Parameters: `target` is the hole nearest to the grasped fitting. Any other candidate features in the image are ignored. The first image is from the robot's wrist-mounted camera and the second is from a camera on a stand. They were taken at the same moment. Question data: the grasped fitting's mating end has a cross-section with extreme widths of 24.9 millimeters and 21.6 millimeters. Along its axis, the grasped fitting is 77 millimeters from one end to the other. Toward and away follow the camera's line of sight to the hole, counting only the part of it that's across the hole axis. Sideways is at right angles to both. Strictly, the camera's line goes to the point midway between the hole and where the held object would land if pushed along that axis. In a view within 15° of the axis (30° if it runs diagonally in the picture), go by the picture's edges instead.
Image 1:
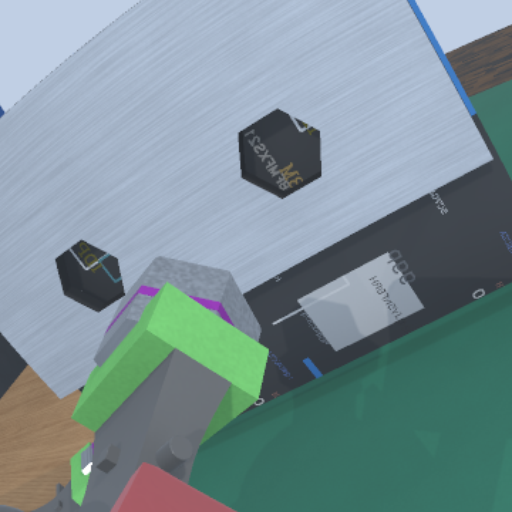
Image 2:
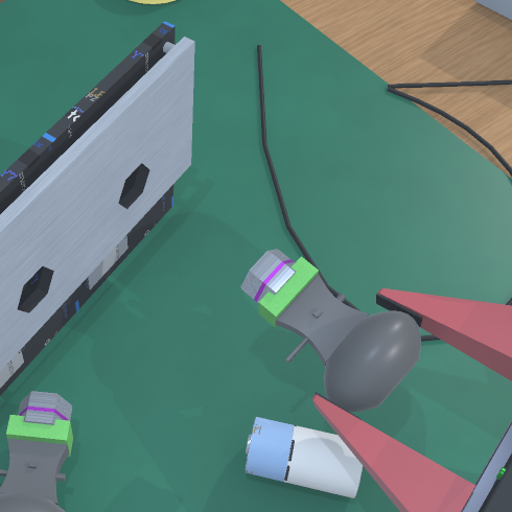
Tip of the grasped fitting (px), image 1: (192, 309)
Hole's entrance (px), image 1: (279, 154)
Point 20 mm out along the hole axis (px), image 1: (267, 180)
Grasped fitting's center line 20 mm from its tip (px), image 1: (160, 399)
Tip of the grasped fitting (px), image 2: (258, 267)
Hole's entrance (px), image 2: (134, 186)
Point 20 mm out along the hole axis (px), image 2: (168, 205)
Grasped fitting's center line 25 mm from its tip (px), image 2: (301, 303)
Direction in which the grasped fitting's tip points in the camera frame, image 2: [-0.71, -0.61, 0.35]
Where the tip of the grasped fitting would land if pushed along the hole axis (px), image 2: (126, 194)
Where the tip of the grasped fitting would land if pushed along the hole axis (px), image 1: (261, 166)
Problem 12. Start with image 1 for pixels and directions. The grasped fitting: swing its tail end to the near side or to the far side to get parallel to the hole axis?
Near side
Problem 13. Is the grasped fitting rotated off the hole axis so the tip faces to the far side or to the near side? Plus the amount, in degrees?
Near side, 10°
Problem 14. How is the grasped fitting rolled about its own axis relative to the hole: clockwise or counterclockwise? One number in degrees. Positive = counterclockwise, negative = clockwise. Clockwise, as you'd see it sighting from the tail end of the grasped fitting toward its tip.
+16
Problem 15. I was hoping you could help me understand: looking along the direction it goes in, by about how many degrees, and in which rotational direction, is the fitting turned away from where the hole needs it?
16° counterclockwise
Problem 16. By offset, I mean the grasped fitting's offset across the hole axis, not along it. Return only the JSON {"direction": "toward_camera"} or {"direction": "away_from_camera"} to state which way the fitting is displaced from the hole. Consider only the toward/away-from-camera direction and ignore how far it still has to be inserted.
{"direction": "away_from_camera"}
